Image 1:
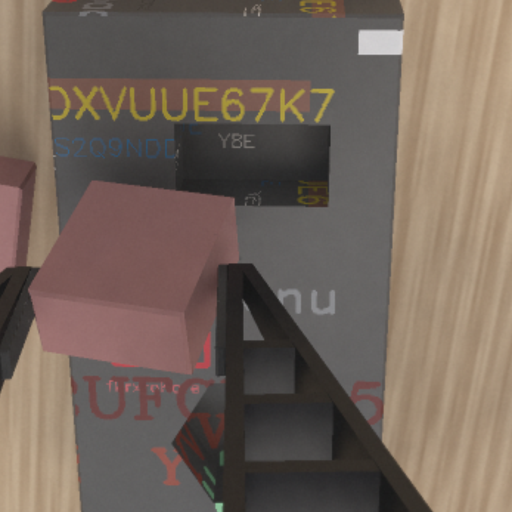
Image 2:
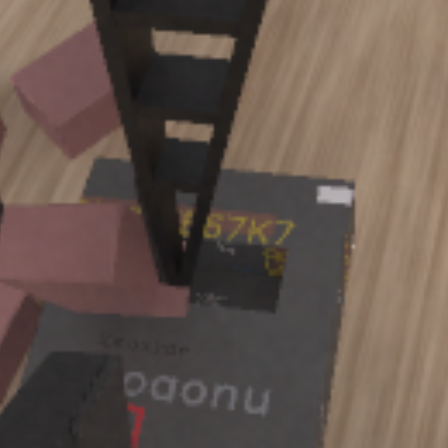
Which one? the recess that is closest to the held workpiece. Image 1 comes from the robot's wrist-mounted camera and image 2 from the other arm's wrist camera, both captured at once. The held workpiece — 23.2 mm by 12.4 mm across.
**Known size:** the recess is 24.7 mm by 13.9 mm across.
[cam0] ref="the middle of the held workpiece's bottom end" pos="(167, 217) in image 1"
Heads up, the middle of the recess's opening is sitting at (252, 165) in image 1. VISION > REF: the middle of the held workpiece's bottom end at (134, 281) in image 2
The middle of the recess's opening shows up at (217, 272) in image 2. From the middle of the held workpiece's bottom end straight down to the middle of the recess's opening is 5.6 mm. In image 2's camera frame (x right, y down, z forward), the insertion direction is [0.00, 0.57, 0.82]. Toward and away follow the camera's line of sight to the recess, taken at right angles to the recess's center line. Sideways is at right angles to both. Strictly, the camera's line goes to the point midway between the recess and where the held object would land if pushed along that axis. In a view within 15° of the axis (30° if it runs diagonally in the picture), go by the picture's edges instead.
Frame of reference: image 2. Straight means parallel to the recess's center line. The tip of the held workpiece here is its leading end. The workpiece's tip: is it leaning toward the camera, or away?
away

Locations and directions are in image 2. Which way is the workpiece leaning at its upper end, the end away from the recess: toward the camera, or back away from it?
Toward the camera

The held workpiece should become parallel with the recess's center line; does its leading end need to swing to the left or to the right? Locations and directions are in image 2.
Left

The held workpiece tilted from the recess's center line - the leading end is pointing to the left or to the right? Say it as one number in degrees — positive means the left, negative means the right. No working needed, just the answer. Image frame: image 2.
-20

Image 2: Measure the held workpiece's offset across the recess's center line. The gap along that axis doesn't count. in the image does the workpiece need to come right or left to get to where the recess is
right
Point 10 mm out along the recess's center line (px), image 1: (249, 188)
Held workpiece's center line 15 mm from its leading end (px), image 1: (136, 280)
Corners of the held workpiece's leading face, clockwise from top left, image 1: (96, 181), (232, 197), (236, 253), (106, 236)
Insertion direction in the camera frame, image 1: [0.05, -0.42, 0.91]
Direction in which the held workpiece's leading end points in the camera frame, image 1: [0.26, -0.65, 0.72]
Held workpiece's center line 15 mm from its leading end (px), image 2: (91, 260)
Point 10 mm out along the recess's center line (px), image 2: (209, 244)
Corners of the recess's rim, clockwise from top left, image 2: (162, 234), (287, 248), (275, 313), (145, 297)
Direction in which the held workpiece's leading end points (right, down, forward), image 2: [0.25, 0.32, 0.91]
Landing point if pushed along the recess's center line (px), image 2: (141, 296)
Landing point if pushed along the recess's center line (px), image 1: (170, 204)
